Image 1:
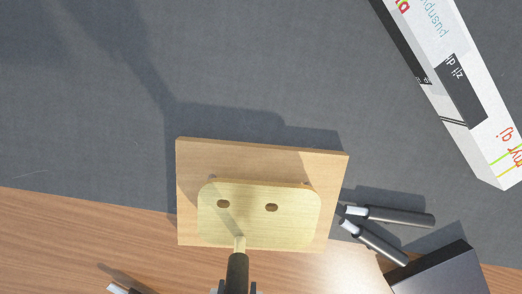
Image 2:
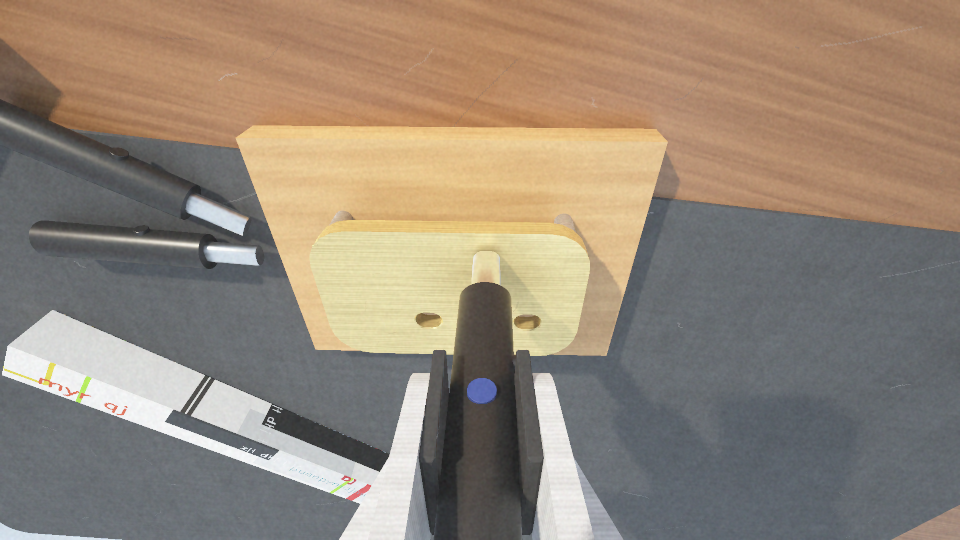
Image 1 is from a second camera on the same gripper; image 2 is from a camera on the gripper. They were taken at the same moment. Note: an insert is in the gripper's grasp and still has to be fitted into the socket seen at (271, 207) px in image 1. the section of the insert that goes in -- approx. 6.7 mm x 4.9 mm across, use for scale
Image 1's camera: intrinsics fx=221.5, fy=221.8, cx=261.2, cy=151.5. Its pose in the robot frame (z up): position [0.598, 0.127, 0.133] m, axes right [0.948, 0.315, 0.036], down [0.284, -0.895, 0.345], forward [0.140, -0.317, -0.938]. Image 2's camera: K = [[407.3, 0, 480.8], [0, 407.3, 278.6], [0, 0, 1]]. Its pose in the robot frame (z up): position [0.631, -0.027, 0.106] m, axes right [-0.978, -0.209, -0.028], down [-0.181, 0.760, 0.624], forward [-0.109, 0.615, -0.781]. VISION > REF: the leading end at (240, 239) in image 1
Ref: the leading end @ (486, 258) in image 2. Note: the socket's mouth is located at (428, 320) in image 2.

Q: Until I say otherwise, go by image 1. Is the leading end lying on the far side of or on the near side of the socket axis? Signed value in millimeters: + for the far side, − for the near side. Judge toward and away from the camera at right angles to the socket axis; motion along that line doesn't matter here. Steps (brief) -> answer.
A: Image 1: leading end at (240, 239), socket at (271, 207)
Image 2: leading end at (486, 258), socket at (428, 320)
Let g be the gap along the axis, d the offset away from image 1's camera, and s the offset to the right in image 1
s ≈ -19.1 mm
In image 1 it looks 16.1 mm out along the axis: 0.57 g + 0.82 d + 0.1 s = 16.1
In image 2 it looks -17.6 mm out along the axis: 0.71 g - 0.67 d + 0.22 s = -17.6
Solving: g = 1.1 mm, d = 21.2 mm
=> +21.2

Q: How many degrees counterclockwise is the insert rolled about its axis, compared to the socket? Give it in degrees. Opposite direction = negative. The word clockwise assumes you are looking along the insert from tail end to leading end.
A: 0

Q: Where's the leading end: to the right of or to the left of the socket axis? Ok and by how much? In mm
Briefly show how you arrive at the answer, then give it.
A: Leading end at (240, 239), socket at (271, 207)
Gap along the axis ≈ 1.2 mm
Pushed straight in, it lands at (240, 237)
Its miss has a component of 31.5 px left
Scale that way ≈ 1.65 px/mm
Offset = 31.5 / 1.65 = 19.1 mm
=> Left, 19.1 mm
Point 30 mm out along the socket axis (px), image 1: (276, 245)
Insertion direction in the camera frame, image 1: [-0.04, -0.34, 0.94]
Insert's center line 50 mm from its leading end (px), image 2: (480, 448)
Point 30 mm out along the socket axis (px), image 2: (411, 412)
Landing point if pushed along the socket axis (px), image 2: (486, 255)
